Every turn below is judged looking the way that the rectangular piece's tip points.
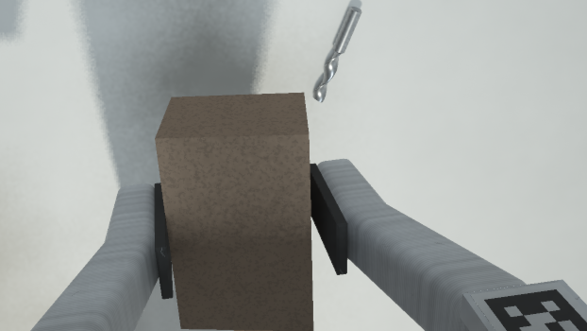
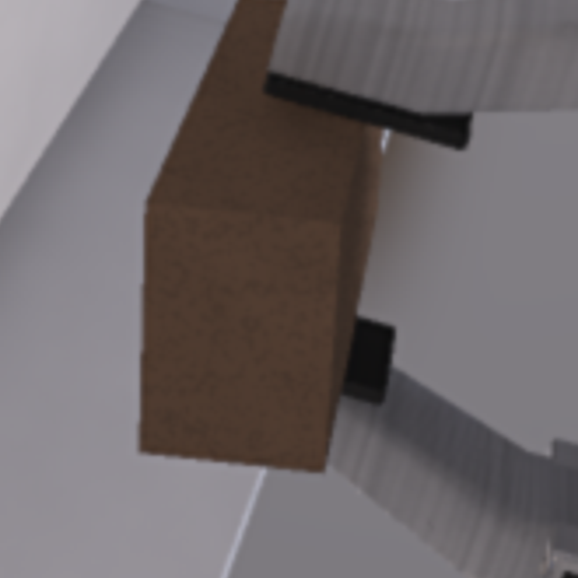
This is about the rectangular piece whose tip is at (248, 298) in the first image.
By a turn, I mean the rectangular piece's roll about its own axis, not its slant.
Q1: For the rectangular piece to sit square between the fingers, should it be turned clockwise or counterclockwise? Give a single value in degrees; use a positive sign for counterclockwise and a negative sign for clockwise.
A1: 11
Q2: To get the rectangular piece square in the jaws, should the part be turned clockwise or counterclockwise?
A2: counterclockwise
